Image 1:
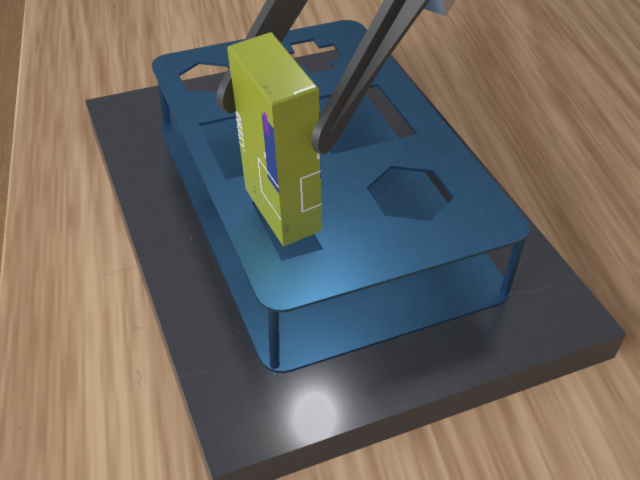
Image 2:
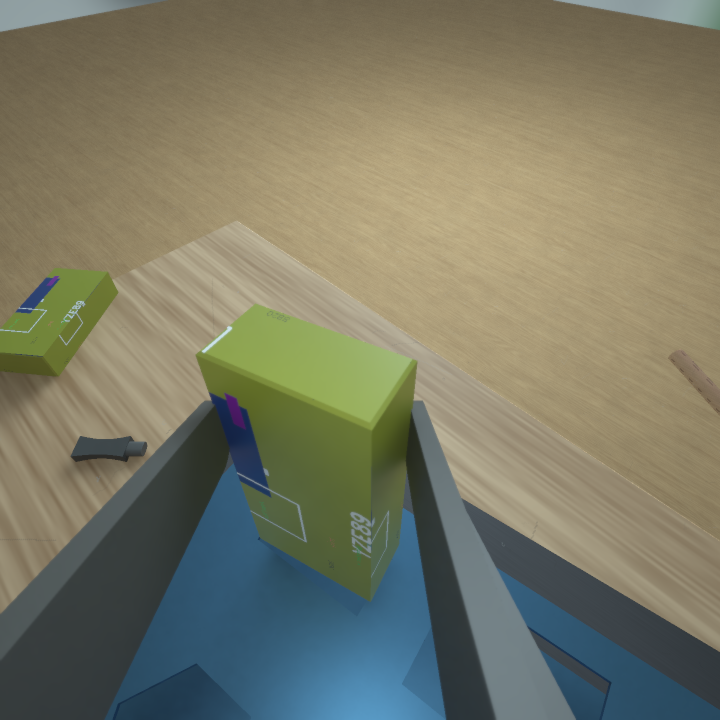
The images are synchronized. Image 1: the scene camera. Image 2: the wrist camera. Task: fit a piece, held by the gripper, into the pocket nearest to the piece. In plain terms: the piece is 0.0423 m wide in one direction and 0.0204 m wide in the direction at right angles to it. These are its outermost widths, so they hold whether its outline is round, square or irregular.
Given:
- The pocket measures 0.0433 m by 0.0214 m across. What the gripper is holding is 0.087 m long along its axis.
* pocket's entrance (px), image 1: (286,225)
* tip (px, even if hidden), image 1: (282,210)
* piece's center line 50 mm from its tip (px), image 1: (276,133)
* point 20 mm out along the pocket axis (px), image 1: (286,195)
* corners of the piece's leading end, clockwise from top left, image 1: (247,190), (281,177), (319,231), (284,245)
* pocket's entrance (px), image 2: (323,549)
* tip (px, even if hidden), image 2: (329,542)
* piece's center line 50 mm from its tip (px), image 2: (318,456)
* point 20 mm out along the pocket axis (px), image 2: (319,527)
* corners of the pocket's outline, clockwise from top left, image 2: (296,492), (392,559), (357,616), (257,539)
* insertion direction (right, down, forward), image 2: [0.00, 0.66, 0.75]
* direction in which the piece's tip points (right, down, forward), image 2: [0.01, 0.73, 0.68]
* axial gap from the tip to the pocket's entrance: 8.2 mm
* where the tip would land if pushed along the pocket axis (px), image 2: (330,550)
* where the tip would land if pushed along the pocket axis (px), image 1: (283,222)
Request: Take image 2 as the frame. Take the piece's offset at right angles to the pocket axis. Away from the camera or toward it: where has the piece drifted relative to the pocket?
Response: Toward it
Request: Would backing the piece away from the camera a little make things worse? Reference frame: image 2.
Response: No
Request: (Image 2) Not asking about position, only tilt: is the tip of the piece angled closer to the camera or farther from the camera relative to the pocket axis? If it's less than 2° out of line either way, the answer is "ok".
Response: closer
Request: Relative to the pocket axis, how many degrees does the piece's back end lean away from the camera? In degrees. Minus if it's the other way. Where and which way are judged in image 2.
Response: 5
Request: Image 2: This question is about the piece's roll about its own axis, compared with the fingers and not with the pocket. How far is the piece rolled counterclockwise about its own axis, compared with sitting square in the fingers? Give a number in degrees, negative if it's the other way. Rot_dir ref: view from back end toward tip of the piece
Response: -29
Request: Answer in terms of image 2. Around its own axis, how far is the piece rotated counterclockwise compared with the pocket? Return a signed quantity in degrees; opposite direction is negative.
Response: 6
